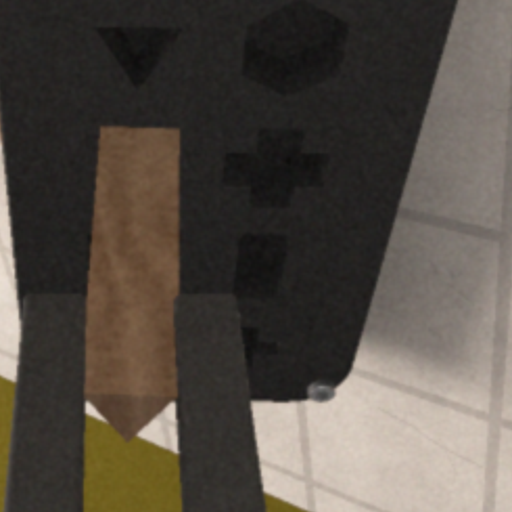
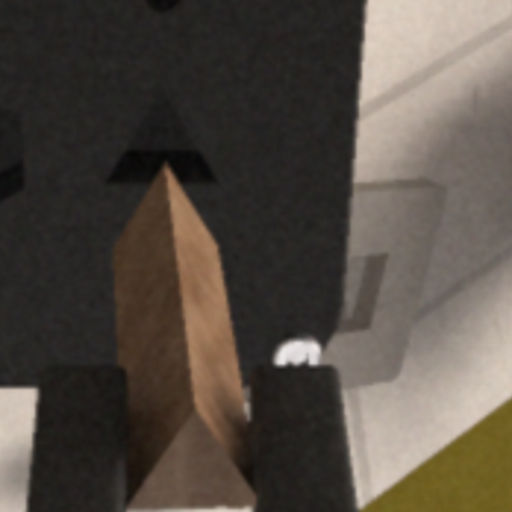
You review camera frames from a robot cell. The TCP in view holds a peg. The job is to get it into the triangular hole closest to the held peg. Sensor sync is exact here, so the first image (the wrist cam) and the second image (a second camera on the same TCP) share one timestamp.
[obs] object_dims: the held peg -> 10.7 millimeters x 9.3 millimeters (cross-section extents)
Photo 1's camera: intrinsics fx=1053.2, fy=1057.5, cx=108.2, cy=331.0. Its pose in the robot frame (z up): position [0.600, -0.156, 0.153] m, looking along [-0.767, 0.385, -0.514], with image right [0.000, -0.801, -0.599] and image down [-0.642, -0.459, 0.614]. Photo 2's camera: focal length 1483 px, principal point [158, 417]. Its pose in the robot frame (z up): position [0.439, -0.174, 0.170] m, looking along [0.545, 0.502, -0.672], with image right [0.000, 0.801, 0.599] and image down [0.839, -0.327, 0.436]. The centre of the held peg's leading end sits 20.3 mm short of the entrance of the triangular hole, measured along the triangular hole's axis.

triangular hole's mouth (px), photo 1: [138, 49]
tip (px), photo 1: [139, 145]
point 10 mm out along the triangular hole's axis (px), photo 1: [139, 91]
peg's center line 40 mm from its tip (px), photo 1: [129, 375]
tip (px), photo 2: [165, 219]
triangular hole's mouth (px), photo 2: [162, 152]
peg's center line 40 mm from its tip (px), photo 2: [190, 439]
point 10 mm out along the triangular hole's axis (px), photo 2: [162, 189]
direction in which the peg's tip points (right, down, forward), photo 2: [-0.05, -0.55, 0.84]
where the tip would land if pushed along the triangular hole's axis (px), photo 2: [163, 142]
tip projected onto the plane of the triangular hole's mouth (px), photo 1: [137, 57]

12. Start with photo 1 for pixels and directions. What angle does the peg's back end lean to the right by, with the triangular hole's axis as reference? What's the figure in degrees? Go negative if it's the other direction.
-2

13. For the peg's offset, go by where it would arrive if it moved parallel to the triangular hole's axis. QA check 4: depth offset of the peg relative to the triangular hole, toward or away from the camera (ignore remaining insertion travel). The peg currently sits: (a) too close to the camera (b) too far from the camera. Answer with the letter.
b

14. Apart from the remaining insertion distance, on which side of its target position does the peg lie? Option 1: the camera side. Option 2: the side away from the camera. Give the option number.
2
